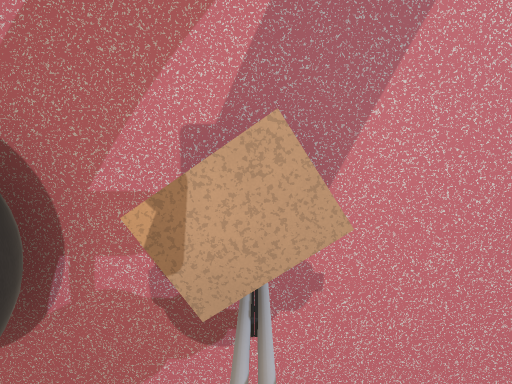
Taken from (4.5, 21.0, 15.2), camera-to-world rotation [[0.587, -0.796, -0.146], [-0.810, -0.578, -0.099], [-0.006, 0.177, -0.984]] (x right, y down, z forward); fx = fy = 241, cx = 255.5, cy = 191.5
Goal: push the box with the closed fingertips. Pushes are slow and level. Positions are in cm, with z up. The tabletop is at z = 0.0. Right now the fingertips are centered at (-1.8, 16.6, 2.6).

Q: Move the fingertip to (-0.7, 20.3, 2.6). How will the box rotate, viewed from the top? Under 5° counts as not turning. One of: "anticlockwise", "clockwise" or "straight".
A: clockwise

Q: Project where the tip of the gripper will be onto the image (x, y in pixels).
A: (211, 234)

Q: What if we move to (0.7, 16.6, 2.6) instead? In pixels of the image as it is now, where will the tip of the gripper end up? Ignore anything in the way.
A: (280, 253)
